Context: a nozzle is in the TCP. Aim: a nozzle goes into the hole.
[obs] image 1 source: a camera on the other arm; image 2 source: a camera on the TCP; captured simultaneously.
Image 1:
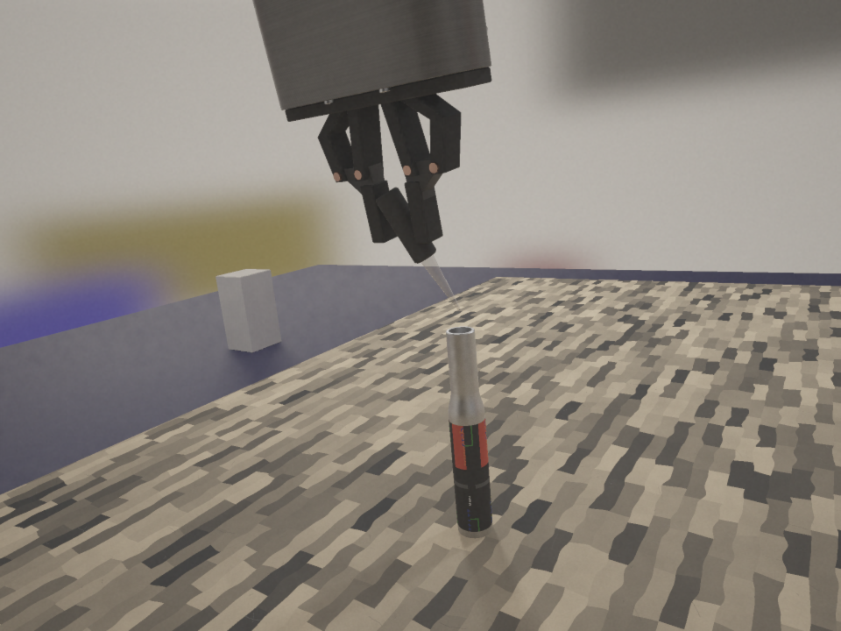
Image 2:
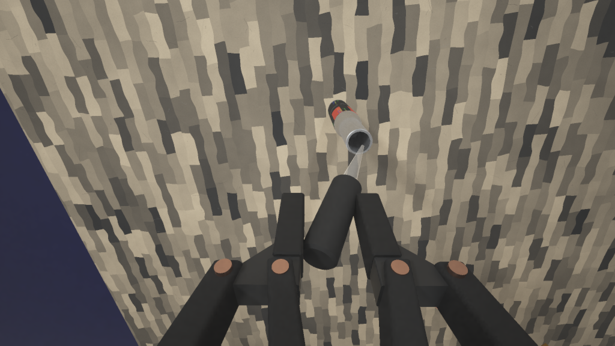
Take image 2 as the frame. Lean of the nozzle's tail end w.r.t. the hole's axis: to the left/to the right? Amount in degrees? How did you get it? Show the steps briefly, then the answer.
Leading end at (362, 146)
50 mm back along its center line: (334, 216)
If it were straight, that would be at (392, 190)
The difference has a component of 51.3 px to the left
At about 2.85 px/mm, that's 51.3 / 2.85 = 18.0 mm
Its tail end leans asin(18.0 / 50) = 21° that way, so its leading end points to the right
Answer: 21° left

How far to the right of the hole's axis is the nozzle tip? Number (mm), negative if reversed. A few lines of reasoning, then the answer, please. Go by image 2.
Leading end at (362, 146), hole at (359, 142)
Gap along the axis ≈ 10.5 mm
Pushed straight in, it lands at (358, 140)
Its miss has a component of 0.4 px to the left
Scale that way ≈ 1.81 px/mm
Offset = 0.4 / 1.81 = 0.2 mm
Answer: -0.2

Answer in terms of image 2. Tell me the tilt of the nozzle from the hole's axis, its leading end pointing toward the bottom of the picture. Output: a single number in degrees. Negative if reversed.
-16

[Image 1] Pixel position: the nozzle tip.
(459, 309)

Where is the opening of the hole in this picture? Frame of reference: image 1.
(460, 330)

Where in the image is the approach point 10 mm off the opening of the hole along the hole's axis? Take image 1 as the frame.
(458, 311)

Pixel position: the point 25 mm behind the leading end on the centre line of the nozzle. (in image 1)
(433, 268)

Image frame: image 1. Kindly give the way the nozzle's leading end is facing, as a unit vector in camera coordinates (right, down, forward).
[0.53, 0.82, 0.20]

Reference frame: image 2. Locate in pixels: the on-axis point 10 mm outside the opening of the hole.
(362, 147)

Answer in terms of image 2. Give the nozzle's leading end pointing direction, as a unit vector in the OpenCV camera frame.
[0.37, -0.60, 0.71]

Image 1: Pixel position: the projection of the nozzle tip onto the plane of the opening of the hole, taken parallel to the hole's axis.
(460, 329)
